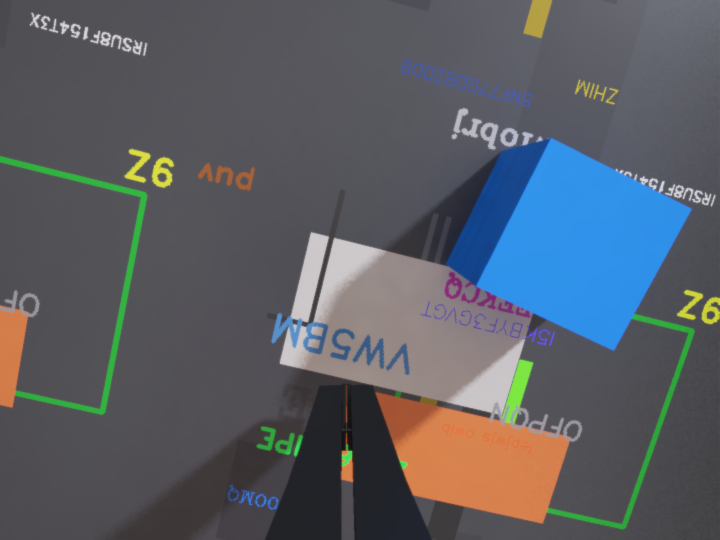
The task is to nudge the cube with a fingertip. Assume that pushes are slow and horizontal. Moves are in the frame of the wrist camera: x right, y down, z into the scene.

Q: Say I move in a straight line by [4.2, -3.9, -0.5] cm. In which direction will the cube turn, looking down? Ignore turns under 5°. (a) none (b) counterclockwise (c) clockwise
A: c
